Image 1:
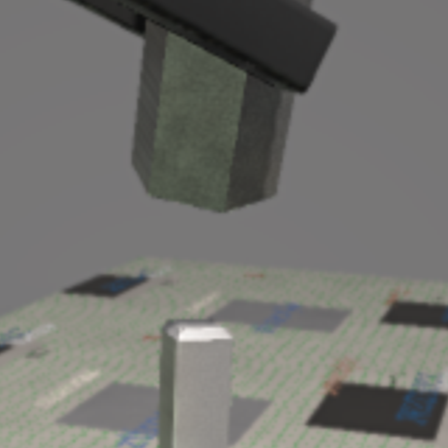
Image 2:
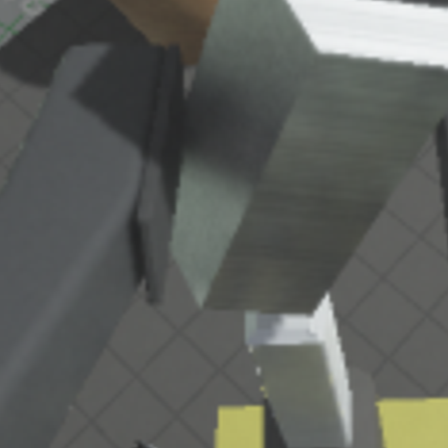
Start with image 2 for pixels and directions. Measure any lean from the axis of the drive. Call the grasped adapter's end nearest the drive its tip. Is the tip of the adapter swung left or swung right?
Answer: It's swung left.
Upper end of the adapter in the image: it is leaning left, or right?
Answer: right
